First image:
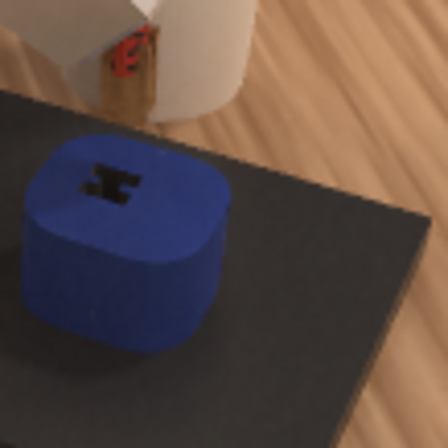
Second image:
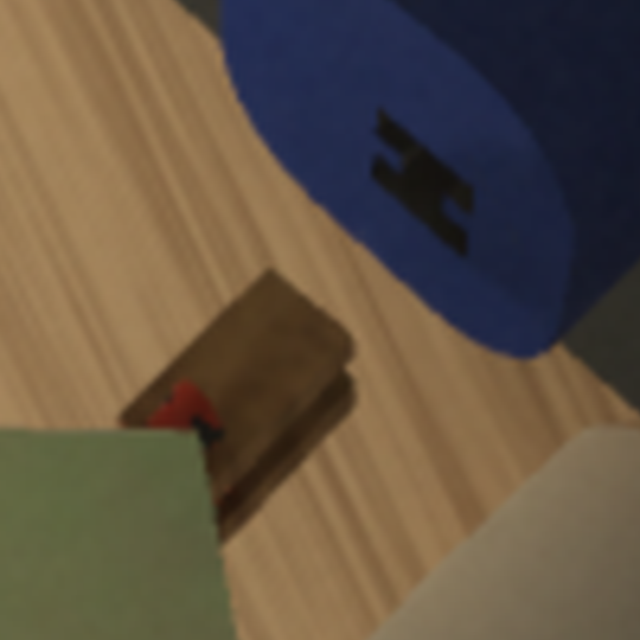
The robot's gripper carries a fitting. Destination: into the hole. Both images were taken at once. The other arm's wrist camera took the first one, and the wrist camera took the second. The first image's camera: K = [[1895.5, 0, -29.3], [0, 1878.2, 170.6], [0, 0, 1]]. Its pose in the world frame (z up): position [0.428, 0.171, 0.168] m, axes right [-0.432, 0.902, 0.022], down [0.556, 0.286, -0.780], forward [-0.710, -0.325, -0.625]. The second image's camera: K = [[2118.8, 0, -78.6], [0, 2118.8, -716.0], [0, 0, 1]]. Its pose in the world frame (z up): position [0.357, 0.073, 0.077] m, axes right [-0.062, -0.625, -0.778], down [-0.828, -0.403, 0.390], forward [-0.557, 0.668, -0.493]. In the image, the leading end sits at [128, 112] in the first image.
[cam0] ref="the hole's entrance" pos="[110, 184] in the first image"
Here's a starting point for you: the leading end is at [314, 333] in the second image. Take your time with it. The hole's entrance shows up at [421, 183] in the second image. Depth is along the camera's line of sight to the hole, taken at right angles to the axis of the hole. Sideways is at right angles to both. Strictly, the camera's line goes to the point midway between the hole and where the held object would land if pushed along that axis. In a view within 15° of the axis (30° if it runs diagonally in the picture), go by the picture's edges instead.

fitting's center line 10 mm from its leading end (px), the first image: [130, 44]
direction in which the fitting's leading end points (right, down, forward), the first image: [0.02, 0.79, 0.61]
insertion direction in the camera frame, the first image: [-0.02, 0.78, 0.63]
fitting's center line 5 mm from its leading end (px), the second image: [249, 400]
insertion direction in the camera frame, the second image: [0.78, -0.39, 0.49]
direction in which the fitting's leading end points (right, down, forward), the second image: [0.75, -0.41, 0.52]
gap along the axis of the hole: 8.0 mm
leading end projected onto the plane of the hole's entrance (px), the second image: [417, 237]
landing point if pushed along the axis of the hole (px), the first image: [123, 162]
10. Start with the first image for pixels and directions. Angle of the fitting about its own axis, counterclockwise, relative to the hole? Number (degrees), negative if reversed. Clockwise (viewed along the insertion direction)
+6
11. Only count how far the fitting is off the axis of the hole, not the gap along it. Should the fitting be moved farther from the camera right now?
No
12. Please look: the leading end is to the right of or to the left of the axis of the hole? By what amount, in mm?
right, 1.4 mm
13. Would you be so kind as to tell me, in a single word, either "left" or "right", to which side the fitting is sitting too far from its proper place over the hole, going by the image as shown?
right
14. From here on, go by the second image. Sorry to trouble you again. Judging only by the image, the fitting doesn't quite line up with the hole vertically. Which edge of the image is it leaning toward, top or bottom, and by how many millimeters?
Bottom, 1.8 mm
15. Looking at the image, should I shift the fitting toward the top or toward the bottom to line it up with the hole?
Shift it toward the top of the image.
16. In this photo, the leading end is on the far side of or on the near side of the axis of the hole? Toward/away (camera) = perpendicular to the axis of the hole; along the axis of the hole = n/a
far side
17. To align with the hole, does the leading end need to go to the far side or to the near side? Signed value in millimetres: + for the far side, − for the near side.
-4.3
